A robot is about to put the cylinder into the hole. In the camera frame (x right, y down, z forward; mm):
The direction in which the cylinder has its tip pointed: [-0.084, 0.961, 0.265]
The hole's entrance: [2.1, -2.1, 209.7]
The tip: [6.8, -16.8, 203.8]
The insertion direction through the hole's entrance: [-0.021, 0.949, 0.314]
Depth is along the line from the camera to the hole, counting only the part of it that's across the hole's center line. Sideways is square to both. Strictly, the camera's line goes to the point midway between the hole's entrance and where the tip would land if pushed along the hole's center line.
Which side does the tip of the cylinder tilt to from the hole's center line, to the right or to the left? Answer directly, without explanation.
Left
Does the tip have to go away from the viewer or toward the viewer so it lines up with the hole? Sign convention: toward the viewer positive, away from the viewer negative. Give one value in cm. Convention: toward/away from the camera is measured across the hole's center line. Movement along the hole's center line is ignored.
-0.1
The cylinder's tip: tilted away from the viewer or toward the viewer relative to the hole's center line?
Toward
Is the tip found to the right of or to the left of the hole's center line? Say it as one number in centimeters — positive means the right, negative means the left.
0.4
